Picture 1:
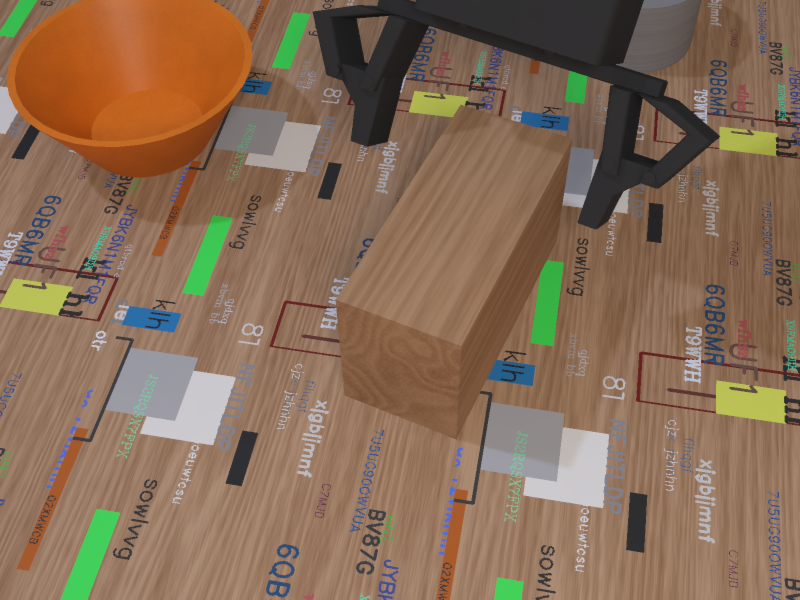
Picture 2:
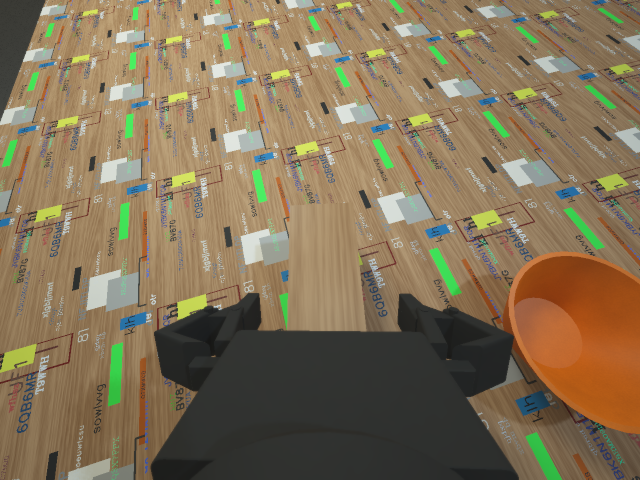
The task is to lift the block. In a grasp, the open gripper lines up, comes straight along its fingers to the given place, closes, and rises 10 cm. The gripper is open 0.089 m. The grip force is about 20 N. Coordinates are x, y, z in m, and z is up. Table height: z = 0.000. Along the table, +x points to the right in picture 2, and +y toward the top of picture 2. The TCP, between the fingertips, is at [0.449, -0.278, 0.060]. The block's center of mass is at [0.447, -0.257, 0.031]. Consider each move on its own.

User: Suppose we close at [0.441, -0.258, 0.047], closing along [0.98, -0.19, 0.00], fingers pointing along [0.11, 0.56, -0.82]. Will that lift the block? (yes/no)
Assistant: yes

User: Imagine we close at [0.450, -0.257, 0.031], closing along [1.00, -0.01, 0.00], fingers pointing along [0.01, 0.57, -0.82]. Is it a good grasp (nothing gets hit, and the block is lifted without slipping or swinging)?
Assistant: Yes.

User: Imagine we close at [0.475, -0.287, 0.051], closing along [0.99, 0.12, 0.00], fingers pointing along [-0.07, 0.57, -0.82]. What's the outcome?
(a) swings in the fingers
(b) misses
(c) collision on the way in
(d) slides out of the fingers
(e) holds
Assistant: c

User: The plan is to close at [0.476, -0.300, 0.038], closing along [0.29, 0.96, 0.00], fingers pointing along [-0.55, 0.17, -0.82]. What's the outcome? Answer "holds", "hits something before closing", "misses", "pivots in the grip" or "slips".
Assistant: slips

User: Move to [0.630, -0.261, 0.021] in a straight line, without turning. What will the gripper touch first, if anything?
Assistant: The block

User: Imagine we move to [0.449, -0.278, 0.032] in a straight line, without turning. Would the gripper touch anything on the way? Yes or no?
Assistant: No

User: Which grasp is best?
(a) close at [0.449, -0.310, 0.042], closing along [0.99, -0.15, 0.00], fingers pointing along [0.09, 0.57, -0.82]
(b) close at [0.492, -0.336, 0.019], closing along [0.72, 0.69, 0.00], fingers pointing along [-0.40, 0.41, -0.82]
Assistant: (a)

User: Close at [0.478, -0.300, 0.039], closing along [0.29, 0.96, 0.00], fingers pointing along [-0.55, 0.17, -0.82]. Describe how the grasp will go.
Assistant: It slips out as the fingers close.

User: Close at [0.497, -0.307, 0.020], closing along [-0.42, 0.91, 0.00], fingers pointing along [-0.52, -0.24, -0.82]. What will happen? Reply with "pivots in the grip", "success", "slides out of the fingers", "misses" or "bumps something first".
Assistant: bumps something first

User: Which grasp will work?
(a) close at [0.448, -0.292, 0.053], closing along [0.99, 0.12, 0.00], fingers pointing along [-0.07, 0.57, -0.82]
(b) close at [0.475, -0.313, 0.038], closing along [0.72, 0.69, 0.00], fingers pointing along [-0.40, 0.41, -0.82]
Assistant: (a)

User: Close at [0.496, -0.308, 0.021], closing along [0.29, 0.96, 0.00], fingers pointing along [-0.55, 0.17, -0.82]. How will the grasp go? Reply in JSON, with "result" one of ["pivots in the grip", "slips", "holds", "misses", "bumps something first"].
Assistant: {"result": "misses"}

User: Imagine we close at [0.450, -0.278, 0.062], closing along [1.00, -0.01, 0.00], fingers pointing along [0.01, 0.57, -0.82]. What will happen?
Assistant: It's held firmly, and lifts cleanly.

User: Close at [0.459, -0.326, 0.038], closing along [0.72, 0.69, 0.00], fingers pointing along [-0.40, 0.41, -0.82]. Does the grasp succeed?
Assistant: No
